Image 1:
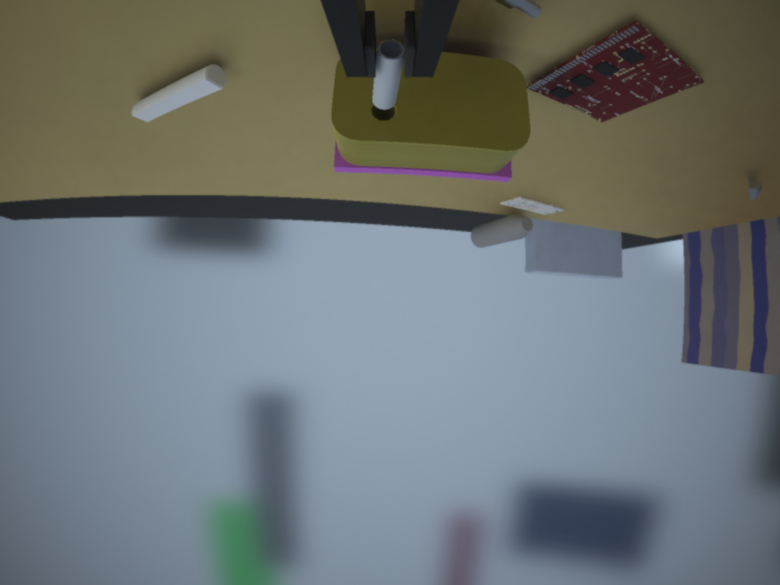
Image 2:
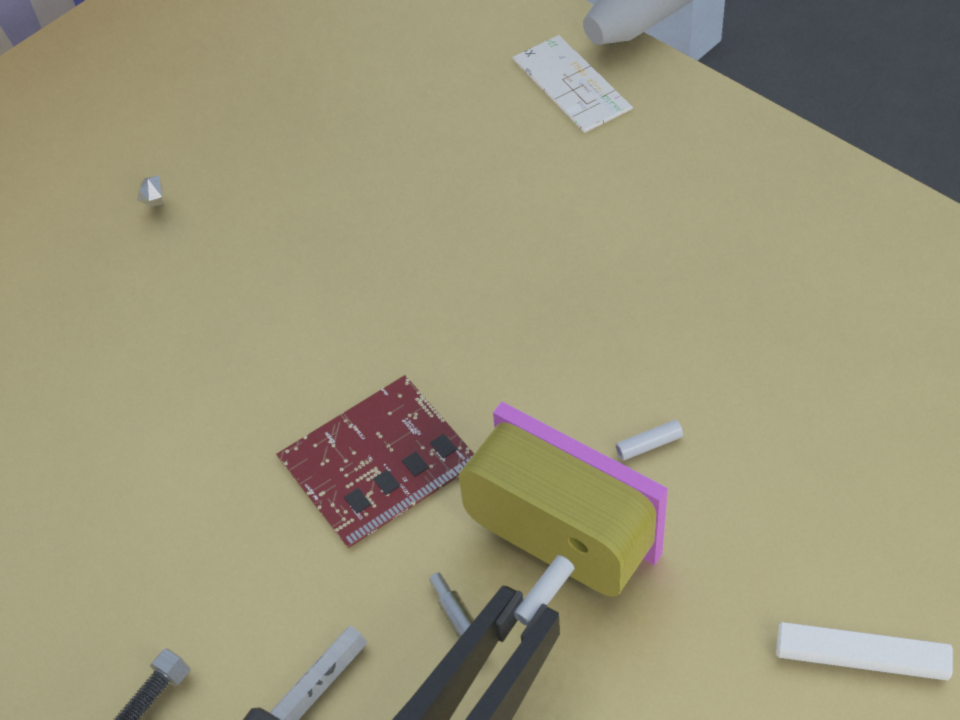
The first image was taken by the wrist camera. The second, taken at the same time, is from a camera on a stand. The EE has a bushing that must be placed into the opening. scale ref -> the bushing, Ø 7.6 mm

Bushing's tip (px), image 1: (384, 99)
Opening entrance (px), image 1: (383, 109)
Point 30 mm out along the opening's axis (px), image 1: (386, 61)
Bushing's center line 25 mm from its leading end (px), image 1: (390, 53)
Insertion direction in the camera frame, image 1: [-0.04, 0.03, 1.00]
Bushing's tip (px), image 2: (565, 562)
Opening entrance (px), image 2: (578, 545)
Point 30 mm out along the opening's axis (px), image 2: (532, 609)
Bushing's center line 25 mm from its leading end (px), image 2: (524, 615)
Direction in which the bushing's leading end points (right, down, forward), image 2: [0.60, -0.69, 0.41]
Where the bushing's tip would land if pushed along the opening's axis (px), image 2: (578, 545)
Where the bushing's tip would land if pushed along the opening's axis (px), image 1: (383, 111)

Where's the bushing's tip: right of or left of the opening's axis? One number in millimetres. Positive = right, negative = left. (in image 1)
0.0

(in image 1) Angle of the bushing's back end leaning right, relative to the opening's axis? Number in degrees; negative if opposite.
3

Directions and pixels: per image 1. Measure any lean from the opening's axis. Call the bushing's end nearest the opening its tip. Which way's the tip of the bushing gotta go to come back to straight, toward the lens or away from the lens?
Away

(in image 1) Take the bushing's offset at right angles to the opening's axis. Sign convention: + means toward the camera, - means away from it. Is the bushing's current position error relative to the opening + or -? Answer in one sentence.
The error is +.

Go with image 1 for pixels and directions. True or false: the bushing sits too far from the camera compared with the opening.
False
